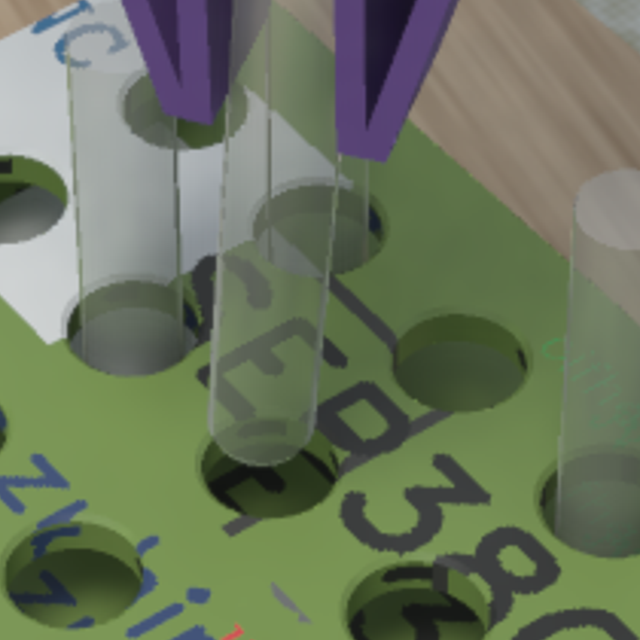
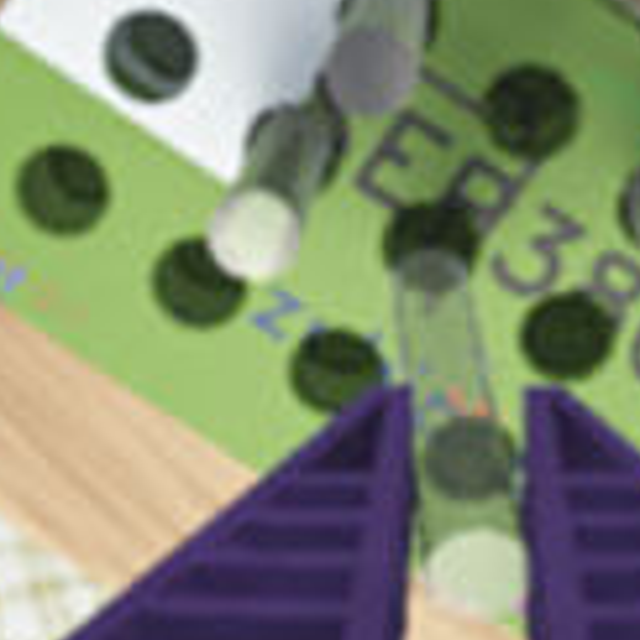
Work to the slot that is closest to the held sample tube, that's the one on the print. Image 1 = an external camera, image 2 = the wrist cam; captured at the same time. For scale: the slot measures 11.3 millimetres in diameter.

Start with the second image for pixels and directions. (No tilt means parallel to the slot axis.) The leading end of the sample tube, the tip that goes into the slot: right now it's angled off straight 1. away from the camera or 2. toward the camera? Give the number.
2
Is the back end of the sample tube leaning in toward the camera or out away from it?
away
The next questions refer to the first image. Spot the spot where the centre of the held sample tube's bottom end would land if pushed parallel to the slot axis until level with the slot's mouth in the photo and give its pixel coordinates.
(261, 480)
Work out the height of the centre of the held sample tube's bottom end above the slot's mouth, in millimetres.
7 mm
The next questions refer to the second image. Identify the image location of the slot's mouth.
(431, 246)
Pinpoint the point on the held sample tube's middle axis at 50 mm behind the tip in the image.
(467, 511)
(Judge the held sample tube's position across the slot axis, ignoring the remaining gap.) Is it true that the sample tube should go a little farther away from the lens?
No
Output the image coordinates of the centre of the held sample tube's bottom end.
(429, 281)
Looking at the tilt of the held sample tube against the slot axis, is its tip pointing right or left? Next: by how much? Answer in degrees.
Left, 5°
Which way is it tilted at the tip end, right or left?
left
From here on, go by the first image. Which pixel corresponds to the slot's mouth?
(270, 462)
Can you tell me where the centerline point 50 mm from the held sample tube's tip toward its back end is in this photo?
(293, 15)
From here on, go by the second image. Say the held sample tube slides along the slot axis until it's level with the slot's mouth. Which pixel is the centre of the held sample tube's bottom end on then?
(430, 263)
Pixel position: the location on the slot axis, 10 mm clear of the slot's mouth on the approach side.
(428, 273)
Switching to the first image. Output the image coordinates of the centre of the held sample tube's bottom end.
(260, 426)
